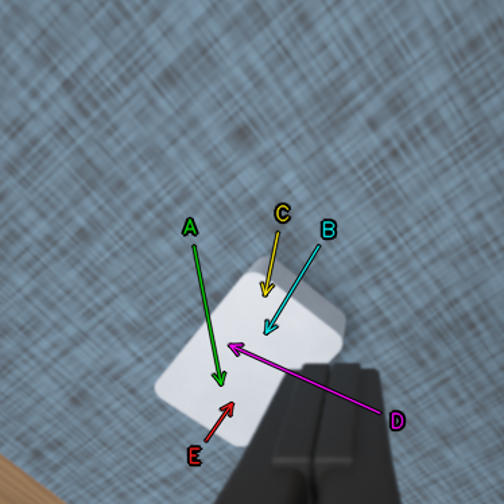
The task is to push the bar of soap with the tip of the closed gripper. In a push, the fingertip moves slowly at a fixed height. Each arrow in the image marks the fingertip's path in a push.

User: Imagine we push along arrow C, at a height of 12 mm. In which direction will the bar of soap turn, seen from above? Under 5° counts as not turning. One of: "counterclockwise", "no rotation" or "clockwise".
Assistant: no rotation
